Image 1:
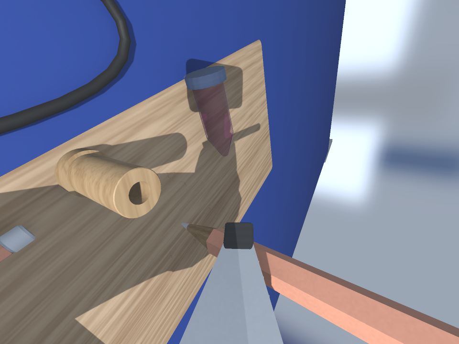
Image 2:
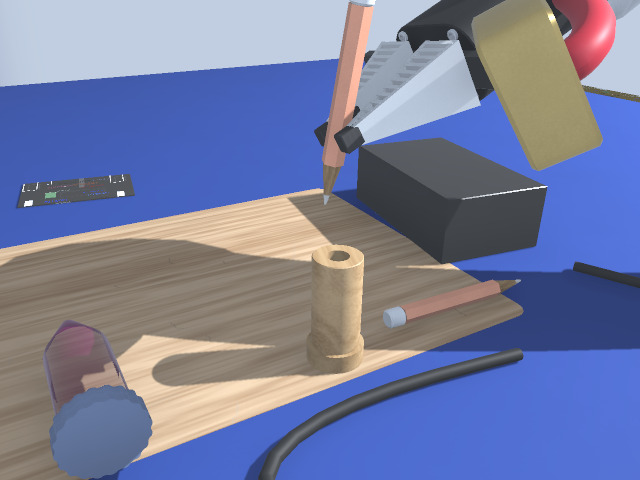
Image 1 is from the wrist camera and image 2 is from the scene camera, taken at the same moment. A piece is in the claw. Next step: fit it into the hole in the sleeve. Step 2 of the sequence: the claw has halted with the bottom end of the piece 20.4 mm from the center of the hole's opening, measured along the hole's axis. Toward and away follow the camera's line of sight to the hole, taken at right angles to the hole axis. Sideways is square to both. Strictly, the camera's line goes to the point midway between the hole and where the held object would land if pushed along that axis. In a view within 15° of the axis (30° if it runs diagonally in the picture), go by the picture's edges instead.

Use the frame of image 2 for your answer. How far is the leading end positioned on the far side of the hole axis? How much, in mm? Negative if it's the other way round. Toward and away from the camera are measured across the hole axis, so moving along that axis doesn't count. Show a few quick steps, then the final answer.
Image 2: leading end at (325, 204), hole at (337, 255)
Image 1: leading end at (182, 223), hole at (140, 193)
Let g be the gap along the axis, d the offset away from image 2's camera, and s the offset to the right in image 2
s ≈ -6.3 mm
In image 2 it looks 22.8 mm out along the axis: 0.89 g + 0.45 d + 0.01 s = 22.8
In image 1 it looks 5.6 mm across the axis (down is positive): 0.86 d + 0.51 s = 5.6
Solving: g = 20.5 mm, d = 10.2 mm
Final answer: 10.2
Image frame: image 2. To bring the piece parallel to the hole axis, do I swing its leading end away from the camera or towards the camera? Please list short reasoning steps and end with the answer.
Leading end at (325, 204)
50 mm back along its center line: (344, 94)
If it were straight, that would be at (327, 90)
The difference has a component of 1.7 px towards the camera
At about 0.49 px/mm, that's 1.7 / 0.49 = 3.5 mm
Its tail end leans asin(3.5 / 50) = 4° that way, so its leading end points away from the camera
Final answer: towards
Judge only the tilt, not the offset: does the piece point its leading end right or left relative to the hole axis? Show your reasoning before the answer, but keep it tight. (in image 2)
Leading end at (325, 204)
50 mm back along its center line: (344, 94)
If it were straight, that would be at (327, 90)
The difference has a component of 17.6 px right
At about 2.45 px/mm, that's 17.6 / 2.45 = 7.2 mm
Its tail end leans asin(7.2 / 50) = 8° that way, so its leading end points left
Final answer: left
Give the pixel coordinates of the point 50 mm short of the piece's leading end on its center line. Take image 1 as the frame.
(295, 279)
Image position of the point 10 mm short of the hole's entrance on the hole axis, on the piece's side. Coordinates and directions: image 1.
(154, 198)
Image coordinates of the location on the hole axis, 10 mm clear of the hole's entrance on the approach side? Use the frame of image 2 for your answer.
(338, 235)
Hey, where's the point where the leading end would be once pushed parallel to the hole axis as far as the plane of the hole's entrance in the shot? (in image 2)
(324, 245)
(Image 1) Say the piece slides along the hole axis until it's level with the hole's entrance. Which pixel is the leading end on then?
(152, 210)
